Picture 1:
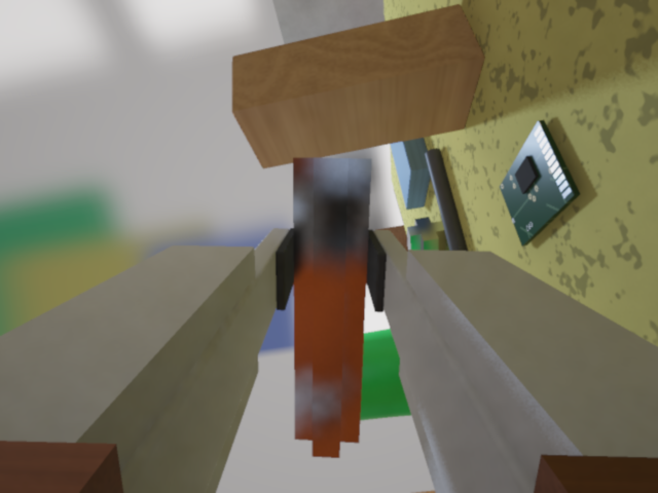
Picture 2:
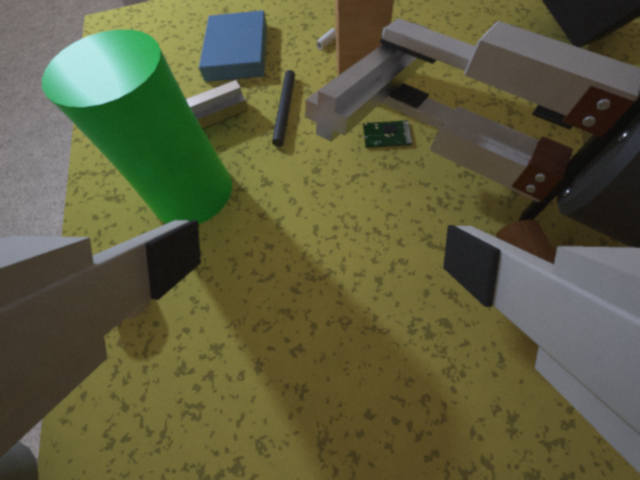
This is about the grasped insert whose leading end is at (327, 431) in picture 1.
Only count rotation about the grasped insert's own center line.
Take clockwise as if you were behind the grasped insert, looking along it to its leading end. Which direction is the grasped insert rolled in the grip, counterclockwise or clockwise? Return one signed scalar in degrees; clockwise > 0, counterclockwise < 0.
2.1
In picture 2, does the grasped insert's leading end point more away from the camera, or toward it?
toward
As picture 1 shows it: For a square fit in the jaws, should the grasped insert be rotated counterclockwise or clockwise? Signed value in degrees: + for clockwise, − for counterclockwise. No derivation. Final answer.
-2.1
